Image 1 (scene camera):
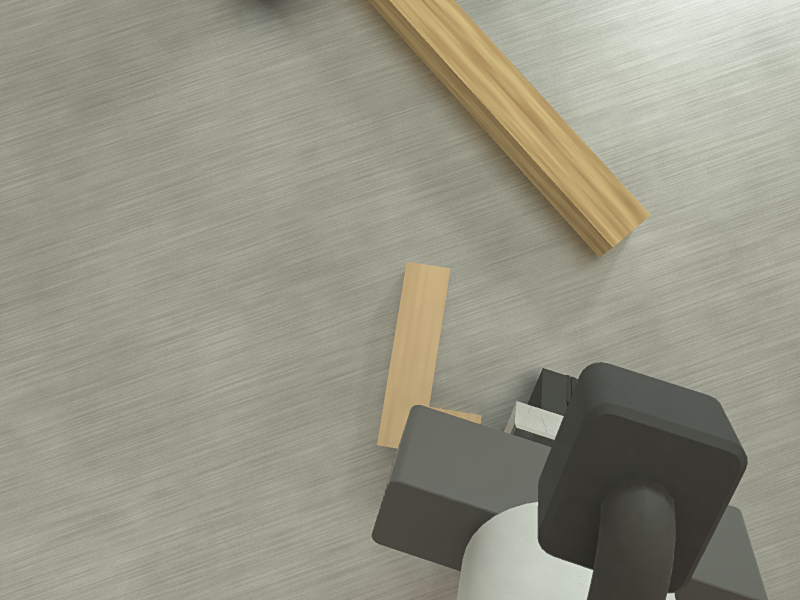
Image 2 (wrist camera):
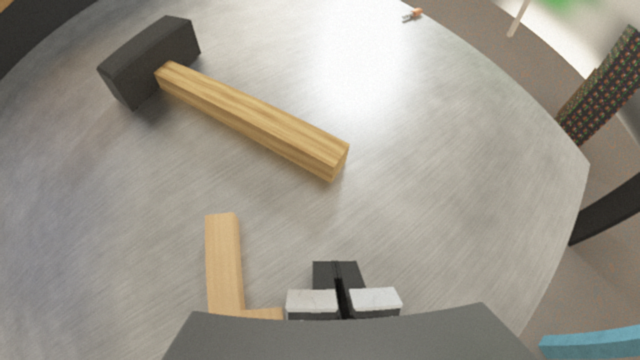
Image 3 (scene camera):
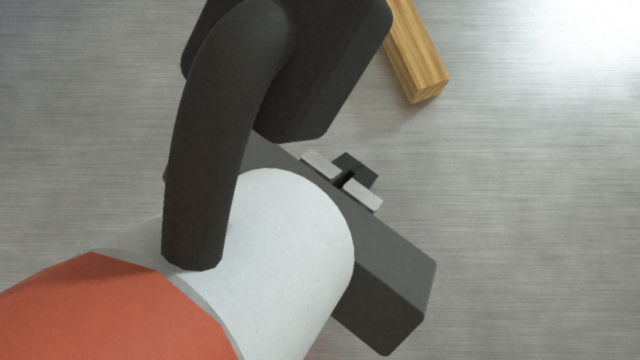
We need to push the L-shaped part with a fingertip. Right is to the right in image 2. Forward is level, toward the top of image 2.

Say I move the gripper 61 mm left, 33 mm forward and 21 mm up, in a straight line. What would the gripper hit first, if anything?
Nothing

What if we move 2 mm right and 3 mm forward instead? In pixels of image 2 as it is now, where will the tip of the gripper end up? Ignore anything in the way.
[337, 271]

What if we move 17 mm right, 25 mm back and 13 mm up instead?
[368, 317]

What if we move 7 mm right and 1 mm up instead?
[345, 275]

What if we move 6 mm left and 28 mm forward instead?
[324, 230]

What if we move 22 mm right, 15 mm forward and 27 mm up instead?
[380, 240]
